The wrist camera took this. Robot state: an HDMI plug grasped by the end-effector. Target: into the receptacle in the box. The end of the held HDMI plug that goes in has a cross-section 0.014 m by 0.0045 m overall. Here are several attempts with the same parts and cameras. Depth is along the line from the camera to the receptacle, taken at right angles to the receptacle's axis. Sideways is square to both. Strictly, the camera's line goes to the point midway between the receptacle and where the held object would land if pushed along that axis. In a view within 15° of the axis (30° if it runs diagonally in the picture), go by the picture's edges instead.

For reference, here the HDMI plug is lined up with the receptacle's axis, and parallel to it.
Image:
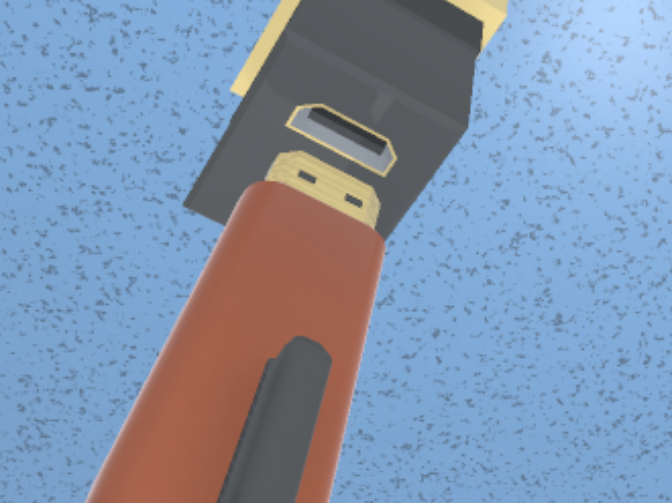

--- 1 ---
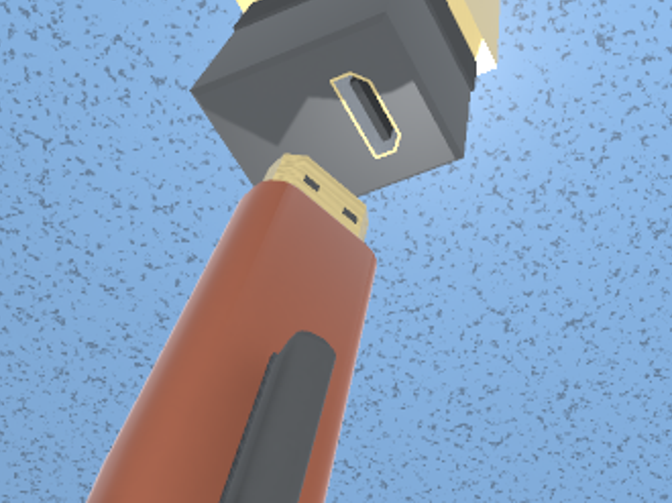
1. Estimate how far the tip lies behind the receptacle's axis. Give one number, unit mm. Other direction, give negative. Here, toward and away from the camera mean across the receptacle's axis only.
-2.3
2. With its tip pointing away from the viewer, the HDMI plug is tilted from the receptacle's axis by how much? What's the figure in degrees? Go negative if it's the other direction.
2
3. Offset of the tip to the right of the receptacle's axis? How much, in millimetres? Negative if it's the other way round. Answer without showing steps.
-2.3

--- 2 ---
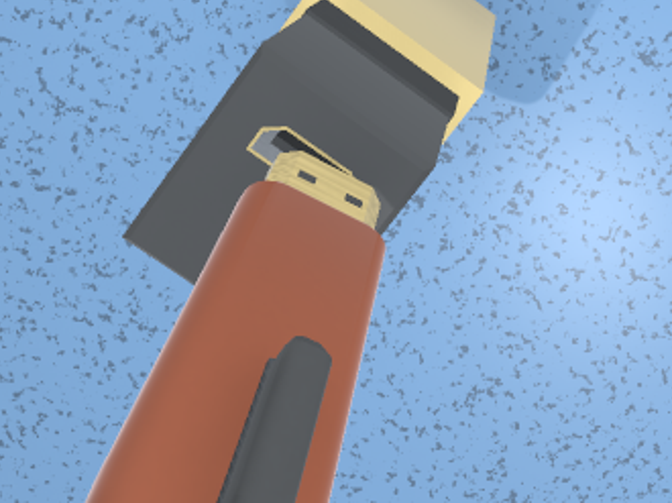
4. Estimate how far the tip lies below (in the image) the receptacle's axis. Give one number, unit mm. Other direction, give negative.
0.0
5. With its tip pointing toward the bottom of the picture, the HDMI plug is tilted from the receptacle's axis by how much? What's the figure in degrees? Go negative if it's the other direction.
-14
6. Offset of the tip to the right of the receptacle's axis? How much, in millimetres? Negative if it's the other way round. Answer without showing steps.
4.1

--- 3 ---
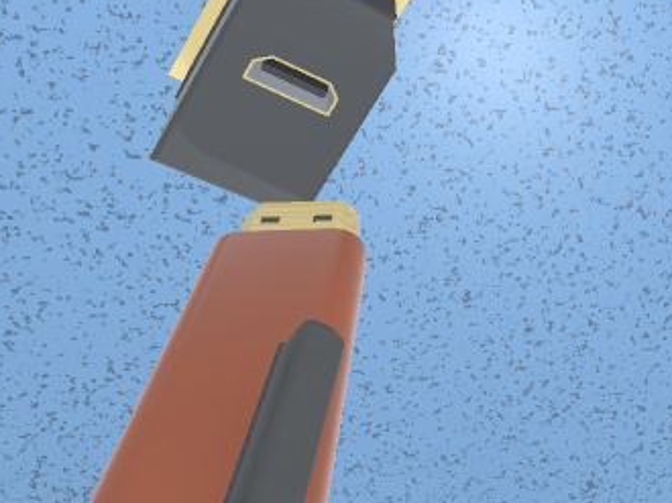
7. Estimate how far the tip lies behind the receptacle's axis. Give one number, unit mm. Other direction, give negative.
1.5
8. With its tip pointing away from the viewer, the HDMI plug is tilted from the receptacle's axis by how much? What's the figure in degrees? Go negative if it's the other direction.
3
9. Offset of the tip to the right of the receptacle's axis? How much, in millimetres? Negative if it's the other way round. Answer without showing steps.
4.3

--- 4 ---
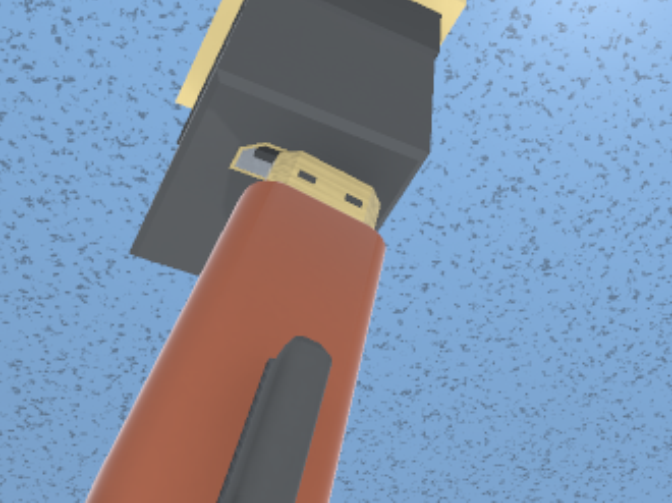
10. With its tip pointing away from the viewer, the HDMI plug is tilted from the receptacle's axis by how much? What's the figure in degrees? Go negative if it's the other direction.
5
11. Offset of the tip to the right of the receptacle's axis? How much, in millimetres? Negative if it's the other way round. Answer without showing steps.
4.0

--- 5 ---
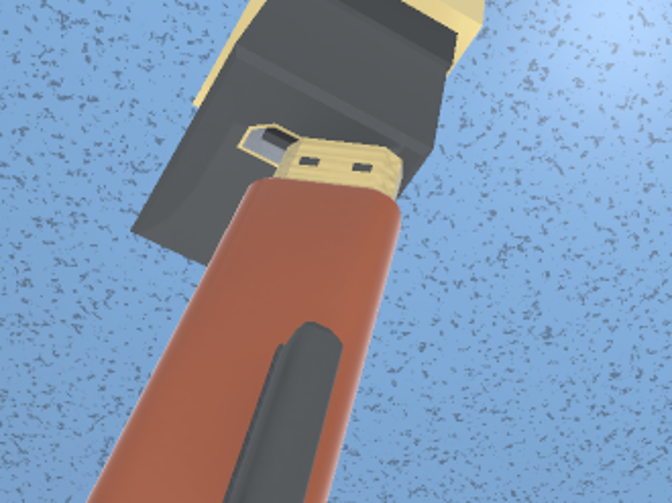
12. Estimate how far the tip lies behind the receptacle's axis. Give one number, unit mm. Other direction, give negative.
-4.9
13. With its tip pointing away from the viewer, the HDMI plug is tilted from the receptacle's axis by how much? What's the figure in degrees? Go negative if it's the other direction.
-8
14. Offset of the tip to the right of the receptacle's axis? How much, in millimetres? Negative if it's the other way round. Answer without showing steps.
4.8

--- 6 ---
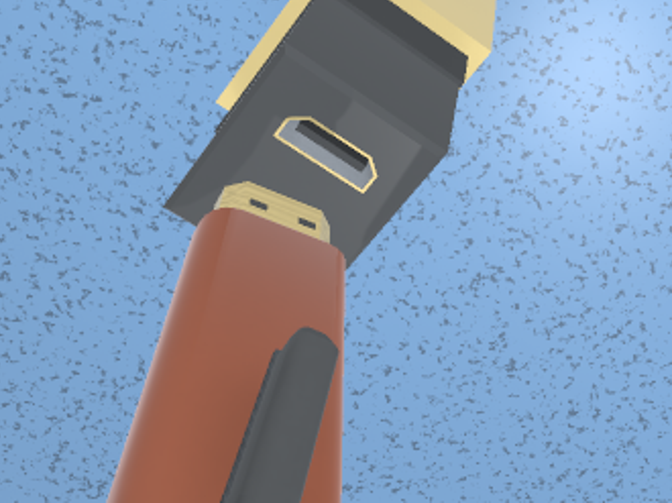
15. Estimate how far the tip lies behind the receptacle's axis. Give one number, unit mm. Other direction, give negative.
1.7
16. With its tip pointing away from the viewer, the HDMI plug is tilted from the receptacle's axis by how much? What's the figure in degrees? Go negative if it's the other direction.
6
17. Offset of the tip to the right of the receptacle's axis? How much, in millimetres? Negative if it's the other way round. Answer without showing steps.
-3.0

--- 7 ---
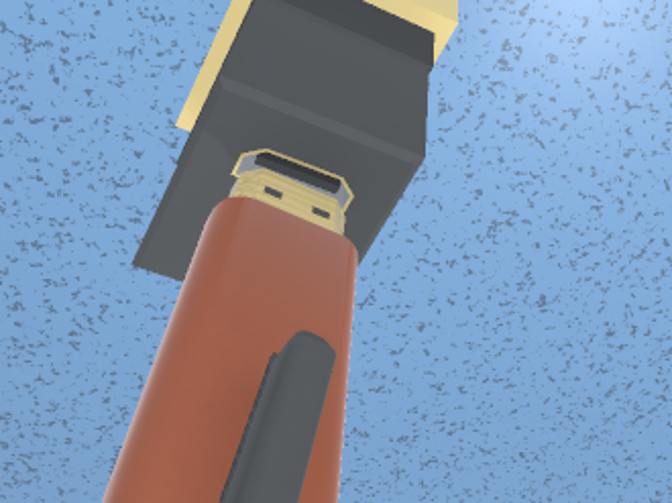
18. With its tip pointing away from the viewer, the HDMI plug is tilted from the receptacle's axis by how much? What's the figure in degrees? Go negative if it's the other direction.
6
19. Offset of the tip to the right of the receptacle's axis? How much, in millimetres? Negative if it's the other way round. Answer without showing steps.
0.1
